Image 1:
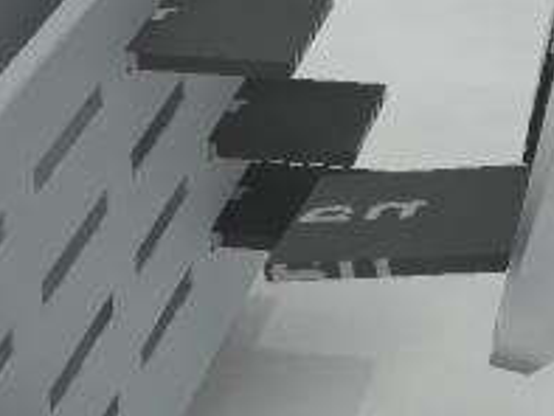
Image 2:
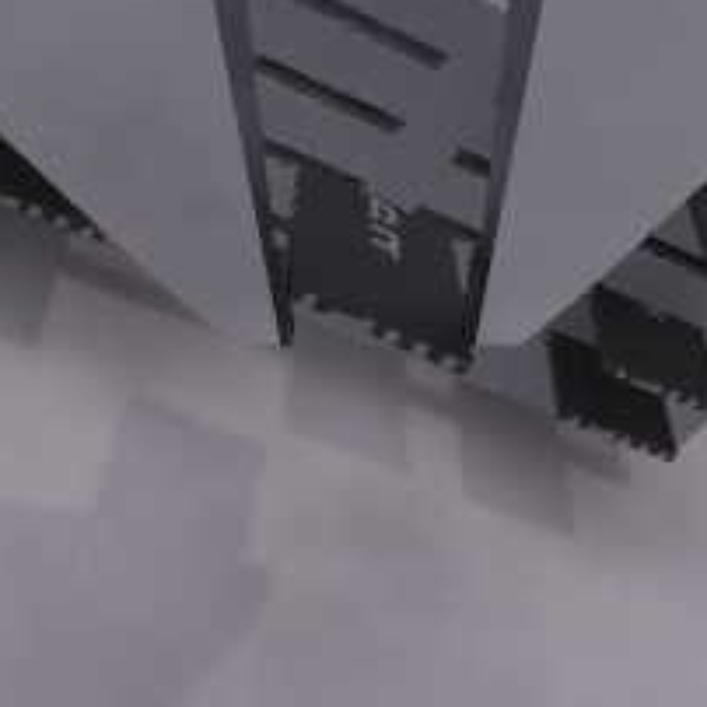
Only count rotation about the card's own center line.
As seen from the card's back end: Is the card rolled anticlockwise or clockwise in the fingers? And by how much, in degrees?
29° clockwise

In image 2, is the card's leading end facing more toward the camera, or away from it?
Away

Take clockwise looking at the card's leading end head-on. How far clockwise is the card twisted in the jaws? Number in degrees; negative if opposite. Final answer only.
-29

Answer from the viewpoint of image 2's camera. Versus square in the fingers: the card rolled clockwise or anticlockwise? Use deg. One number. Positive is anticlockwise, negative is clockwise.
-29

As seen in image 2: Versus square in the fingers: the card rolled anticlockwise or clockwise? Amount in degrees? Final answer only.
29° clockwise
